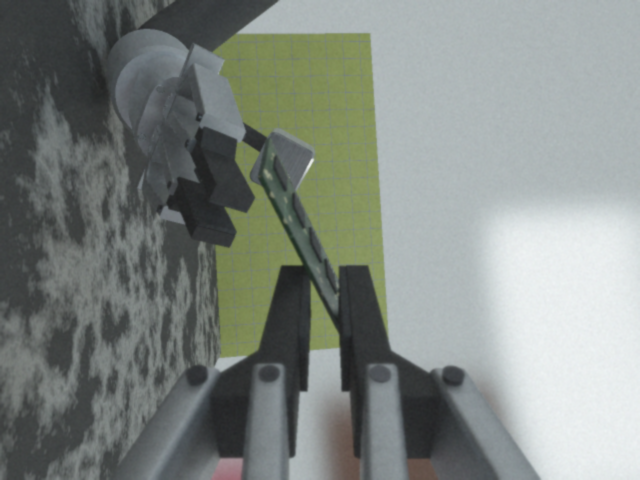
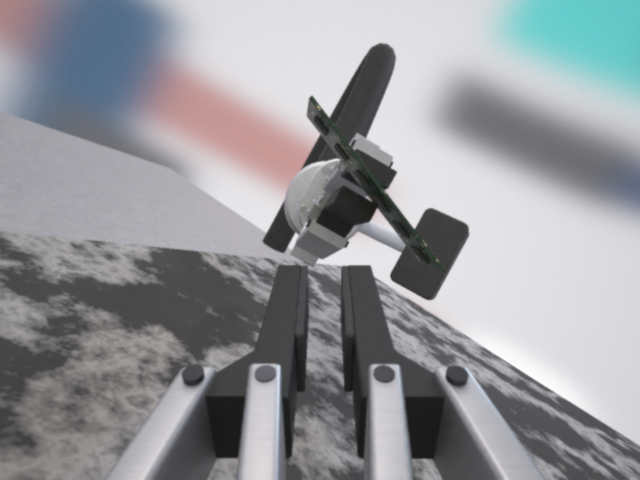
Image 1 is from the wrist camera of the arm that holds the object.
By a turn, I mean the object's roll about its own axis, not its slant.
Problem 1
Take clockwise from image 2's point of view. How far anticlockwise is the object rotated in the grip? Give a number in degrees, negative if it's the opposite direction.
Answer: -22.4
